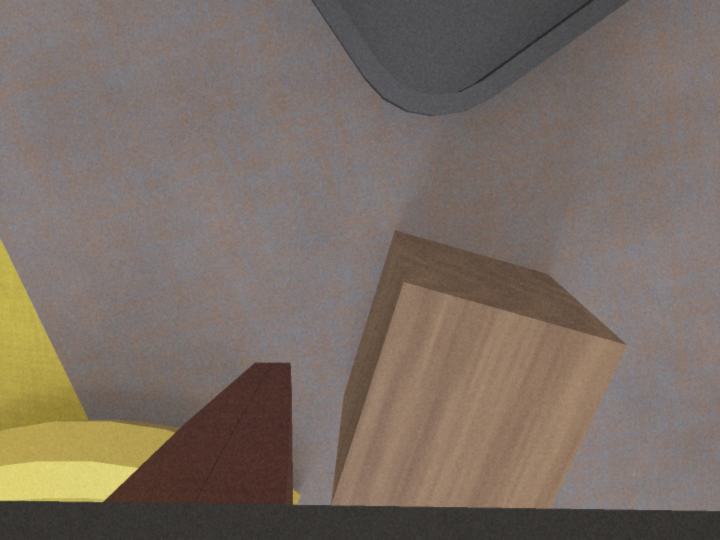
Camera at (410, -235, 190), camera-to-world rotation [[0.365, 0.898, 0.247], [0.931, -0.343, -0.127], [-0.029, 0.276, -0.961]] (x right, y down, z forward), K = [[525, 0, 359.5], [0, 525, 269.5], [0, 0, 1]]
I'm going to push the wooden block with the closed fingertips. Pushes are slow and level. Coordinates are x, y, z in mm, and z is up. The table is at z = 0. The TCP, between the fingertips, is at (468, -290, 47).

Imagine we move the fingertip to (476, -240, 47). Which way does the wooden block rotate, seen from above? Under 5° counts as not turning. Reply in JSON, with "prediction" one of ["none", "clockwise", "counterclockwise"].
{"prediction": "clockwise"}

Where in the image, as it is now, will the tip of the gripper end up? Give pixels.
(439, 342)
